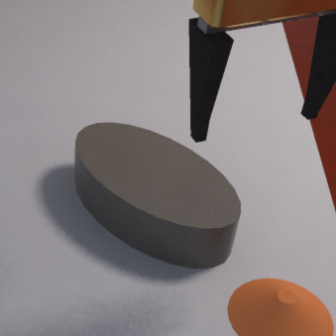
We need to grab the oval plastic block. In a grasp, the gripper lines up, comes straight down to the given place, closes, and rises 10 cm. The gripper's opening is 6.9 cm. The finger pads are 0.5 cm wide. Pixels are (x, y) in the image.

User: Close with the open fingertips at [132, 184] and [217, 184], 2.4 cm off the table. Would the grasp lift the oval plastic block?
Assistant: No
